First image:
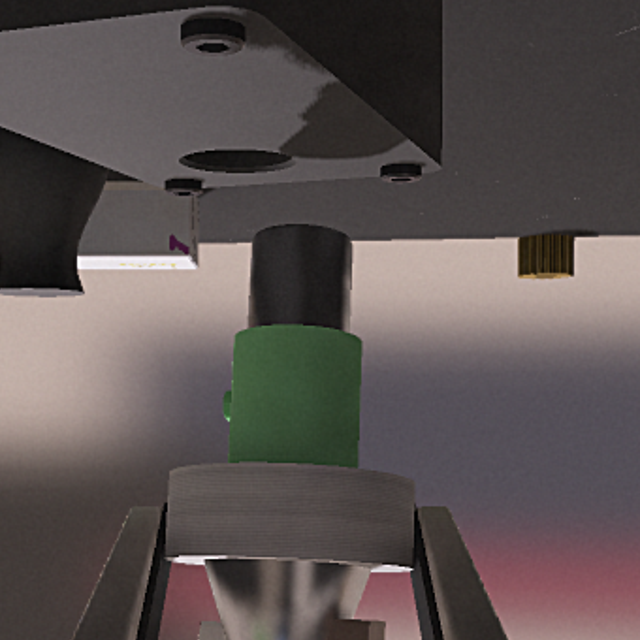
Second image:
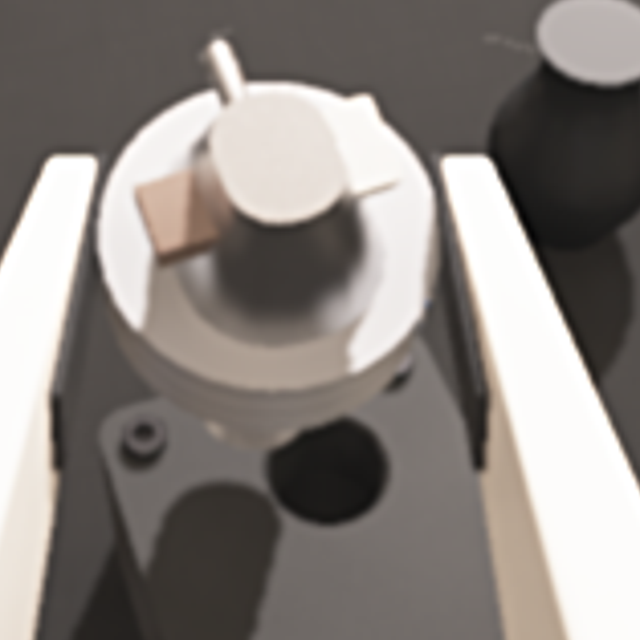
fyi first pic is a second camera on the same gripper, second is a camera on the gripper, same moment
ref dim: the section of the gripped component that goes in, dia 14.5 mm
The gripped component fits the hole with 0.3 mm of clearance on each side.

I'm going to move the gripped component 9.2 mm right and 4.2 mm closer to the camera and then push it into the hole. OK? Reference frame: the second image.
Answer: No. Swing the gripped component's rear end 3° left and 10° farther from the camera, pivoting on its tip. Then make that move, and push it straight in.
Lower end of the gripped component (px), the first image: (302,239)
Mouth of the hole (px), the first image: (238,161)
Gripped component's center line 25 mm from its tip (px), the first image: (295,411)
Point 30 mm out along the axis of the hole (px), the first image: (238,377)
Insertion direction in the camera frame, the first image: [0.00, -1.00, -0.02]
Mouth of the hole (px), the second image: (326,468)
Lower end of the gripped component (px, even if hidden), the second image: (254,395)
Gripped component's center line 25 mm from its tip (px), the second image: (262,314)
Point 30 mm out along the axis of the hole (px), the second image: (333,337)
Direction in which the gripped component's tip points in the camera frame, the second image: [-0.04, 0.54, 0.84]
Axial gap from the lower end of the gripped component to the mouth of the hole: 10.3 mm
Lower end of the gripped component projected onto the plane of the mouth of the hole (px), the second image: (254,437)
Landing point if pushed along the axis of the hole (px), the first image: (302,168)
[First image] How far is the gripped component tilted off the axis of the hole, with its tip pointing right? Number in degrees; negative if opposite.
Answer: +3
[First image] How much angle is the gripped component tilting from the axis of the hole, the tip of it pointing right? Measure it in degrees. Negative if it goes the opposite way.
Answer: +3
